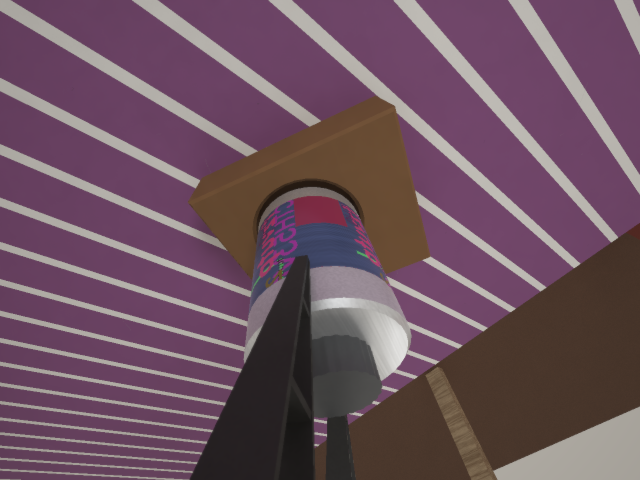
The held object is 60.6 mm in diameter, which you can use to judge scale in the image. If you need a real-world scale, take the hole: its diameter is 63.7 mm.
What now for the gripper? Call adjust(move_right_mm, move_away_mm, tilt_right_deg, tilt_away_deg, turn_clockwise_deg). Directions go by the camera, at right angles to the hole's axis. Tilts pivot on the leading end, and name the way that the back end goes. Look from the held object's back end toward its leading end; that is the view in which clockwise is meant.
adjust(0.1, 0.2, 0, 0, 0)

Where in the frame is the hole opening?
[309, 230]

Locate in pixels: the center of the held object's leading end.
[309, 231]

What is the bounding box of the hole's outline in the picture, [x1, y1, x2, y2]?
[256, 182, 361, 269]

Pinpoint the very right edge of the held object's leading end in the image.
[355, 224]

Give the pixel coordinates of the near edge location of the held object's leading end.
[303, 189]

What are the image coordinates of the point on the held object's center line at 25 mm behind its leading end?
[314, 258]

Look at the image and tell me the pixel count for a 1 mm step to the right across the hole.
1.7

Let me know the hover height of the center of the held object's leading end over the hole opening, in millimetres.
1.5

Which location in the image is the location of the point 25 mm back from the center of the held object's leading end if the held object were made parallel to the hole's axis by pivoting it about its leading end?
[314, 258]

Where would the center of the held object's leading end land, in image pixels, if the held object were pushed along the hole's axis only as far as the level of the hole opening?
[309, 230]
